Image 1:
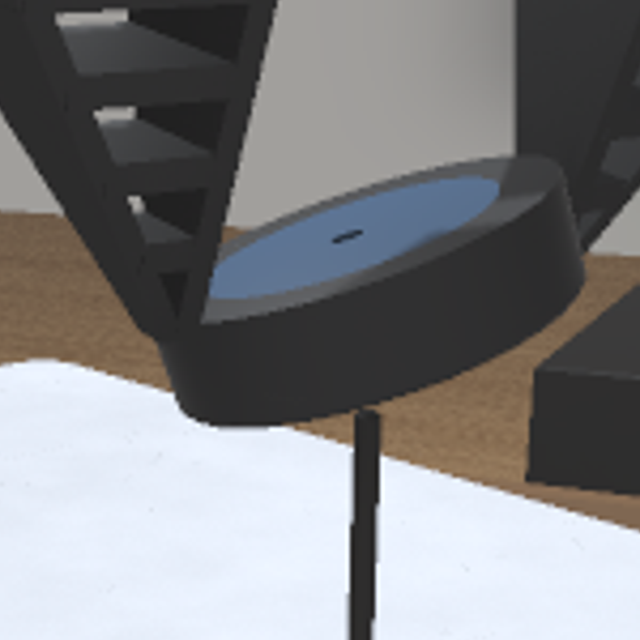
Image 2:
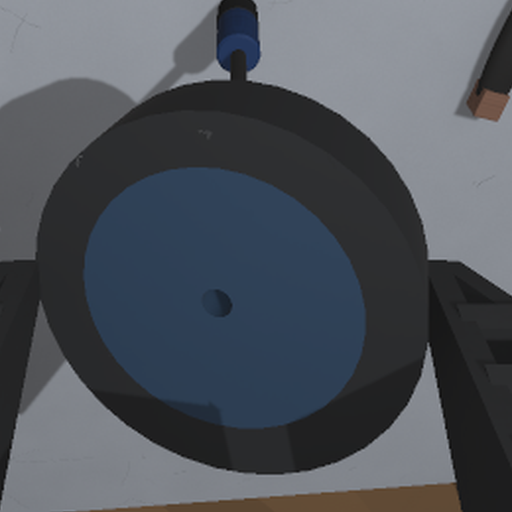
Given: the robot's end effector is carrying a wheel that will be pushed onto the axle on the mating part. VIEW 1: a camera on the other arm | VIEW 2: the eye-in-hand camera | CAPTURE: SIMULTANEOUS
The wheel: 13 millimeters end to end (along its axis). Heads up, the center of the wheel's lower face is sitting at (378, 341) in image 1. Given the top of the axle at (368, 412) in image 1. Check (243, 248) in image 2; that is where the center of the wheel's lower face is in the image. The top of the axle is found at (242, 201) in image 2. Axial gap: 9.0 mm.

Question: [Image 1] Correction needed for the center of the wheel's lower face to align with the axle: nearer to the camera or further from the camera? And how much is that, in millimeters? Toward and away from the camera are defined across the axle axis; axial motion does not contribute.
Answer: Further, 1.1 mm

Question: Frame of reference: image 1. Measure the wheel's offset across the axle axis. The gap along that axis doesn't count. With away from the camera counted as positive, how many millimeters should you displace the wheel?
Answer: 1.1 mm

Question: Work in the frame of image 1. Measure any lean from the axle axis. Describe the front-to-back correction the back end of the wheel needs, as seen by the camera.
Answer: Leaning away from the camera

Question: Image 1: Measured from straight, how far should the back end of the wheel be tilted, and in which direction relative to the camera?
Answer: 3°, away from the camera

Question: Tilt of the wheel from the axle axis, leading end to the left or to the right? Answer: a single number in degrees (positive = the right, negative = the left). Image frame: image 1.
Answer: 18

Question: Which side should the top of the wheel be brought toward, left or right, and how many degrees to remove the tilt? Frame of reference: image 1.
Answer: Right, 18°
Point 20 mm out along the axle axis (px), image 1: (373, 245)
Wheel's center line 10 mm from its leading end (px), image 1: (354, 261)
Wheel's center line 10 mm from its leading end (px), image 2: (223, 289)
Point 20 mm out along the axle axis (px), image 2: (244, 299)
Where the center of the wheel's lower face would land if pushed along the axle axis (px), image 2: (242, 208)
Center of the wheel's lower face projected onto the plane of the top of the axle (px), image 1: (375, 414)

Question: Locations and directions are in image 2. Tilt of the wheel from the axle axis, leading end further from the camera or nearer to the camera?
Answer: Further
